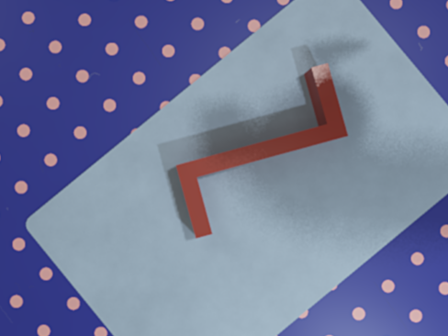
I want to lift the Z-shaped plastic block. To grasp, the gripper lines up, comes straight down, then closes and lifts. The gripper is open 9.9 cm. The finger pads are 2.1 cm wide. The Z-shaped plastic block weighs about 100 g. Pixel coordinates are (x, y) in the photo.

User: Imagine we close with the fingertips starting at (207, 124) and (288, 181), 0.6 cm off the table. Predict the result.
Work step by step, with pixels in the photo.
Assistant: Way in: clear.
The fingers overlap it by 1.8 cm from their tips.
Width at the pads: 3.6 cm
Once gripped, the pads press on it head-on.
Weight: about 100 g
Center of mass: (259, 151), 1.0 cm horizontally from the middle of where it's gripped
The pads can hold that.
Answer: It's held firmly, and lifts cleanly.
